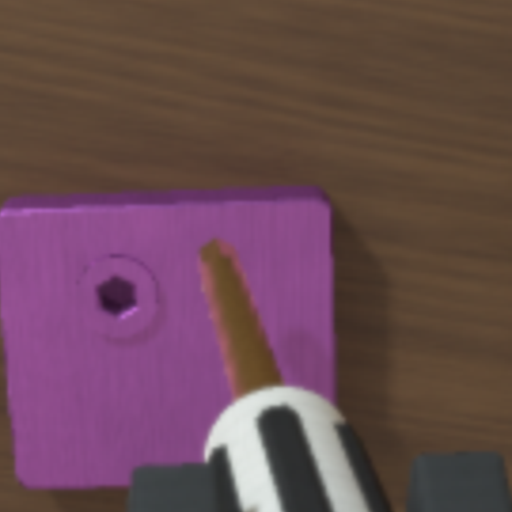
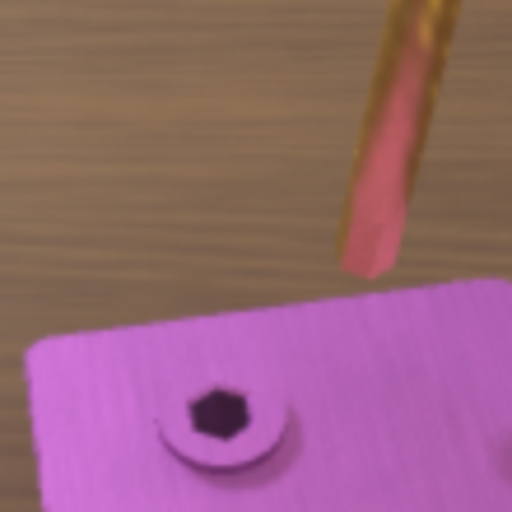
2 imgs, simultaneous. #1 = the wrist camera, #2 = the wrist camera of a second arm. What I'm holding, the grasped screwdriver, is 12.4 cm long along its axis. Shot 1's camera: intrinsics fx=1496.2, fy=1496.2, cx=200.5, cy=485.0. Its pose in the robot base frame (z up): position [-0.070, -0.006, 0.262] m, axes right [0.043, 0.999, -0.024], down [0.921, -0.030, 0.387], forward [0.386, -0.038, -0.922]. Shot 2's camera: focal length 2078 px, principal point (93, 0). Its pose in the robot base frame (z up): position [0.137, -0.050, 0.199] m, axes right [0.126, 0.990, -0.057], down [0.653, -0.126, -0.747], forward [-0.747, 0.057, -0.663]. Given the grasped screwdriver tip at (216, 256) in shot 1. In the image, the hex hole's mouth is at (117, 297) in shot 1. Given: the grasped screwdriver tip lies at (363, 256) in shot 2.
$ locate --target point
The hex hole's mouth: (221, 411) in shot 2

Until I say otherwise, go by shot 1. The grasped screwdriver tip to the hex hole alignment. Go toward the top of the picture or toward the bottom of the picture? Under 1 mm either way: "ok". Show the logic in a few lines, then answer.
Tip at (216, 256), hex hole at (117, 297)
Gap along the axis ≈ 11.5 mm
Pushed straight in, it lands at (217, 240)
Its miss has a component of 58.2 px toward the top of the picture
Scale that way ≈ 5.76 px/mm
Offset = 58.2 / 5.76 = 10.1 mm
So: down
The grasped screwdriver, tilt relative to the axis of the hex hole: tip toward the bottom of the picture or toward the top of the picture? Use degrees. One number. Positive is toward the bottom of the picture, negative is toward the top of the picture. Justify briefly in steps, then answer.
Tip at (216, 256)
50 mm back along its center line: (253, 373)
If it were straight, that would be at (211, 351)
The difference has a component of 23.1 px toward the bottom of the picture
At about 7.28 px/mm, that's 23.1 / 7.28 = 3.2 mm
Its rear end leans asin(3.2 / 50) = 4° that way, so its tip points toward the top of the picture
So: -4
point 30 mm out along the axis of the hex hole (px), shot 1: (102, 351)
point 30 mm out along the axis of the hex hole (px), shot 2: (216, 226)
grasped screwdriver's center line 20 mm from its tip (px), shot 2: (392, 136)
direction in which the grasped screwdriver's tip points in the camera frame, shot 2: [-0.06, 0.71, 0.70]
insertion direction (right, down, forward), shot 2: [0.06, 0.75, 0.66]
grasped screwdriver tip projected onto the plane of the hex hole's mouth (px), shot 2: (360, 324)
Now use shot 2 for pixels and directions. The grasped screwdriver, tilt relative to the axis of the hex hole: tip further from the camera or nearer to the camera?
further
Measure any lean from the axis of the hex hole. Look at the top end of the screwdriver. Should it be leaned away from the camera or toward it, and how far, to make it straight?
Away from the camera, 3 degrees
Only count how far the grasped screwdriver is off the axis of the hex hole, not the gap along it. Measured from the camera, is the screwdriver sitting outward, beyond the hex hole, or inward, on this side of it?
Outward
